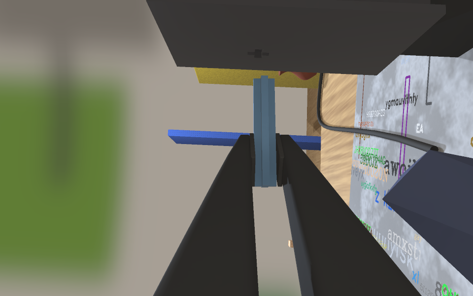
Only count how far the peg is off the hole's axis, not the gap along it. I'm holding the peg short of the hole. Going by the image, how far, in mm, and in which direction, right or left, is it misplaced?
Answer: 2.5 mm, right
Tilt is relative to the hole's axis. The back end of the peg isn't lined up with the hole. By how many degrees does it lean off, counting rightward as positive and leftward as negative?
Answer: +3°
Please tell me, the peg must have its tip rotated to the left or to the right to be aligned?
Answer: To the right.
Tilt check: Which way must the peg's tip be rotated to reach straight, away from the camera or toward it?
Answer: The tip must be rotated 3° toward the camera.
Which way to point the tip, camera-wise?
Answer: Toward the camera.
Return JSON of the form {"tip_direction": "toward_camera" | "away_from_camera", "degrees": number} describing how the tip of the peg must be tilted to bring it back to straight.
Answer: {"tip_direction": "toward_camera", "degrees": 3}
